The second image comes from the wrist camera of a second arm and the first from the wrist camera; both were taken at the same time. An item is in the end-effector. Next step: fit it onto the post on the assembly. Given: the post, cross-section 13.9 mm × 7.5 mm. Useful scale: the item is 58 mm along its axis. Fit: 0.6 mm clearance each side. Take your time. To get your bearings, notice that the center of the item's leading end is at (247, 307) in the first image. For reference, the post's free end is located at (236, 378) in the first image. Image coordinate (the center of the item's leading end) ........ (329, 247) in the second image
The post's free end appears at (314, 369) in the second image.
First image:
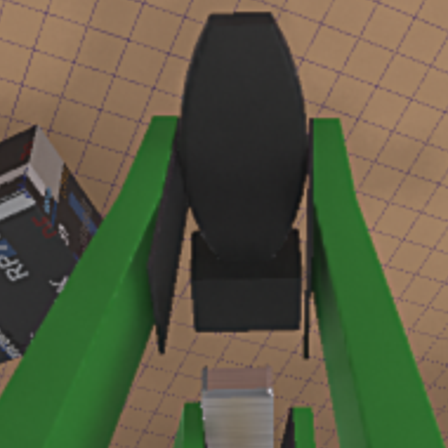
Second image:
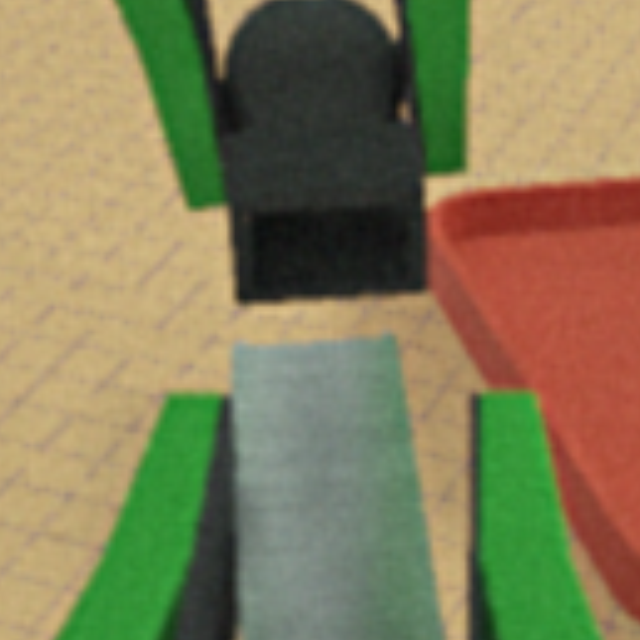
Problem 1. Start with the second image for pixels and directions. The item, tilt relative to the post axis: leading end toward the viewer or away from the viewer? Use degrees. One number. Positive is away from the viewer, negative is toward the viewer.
0

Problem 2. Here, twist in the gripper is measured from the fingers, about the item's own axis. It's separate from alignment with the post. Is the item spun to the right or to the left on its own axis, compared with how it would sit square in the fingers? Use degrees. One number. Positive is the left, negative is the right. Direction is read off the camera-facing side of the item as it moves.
-5

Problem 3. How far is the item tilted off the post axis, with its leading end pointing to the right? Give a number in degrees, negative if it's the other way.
-1

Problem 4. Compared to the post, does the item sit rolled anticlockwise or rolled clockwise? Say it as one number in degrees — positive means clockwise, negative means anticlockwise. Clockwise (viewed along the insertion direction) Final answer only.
0
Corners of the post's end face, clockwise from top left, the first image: (202, 365), (271, 363), (272, 392), (201, 394)
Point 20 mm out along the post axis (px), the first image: (233, 308)
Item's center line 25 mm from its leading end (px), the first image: (244, 199)
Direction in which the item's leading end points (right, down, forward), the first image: [0.02, 0.77, 0.63]
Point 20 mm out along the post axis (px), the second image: (303, 251)
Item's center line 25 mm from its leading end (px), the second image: (317, 128)
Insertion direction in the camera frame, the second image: [0.09, 0.64, -0.77]
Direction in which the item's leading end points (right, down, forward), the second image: [0.08, 0.64, -0.77]
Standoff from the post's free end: 20.3 mm
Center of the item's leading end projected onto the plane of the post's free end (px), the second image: (343, 367)
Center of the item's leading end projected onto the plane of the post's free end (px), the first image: (249, 378)

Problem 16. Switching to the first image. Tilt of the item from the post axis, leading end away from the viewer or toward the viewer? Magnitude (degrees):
0°
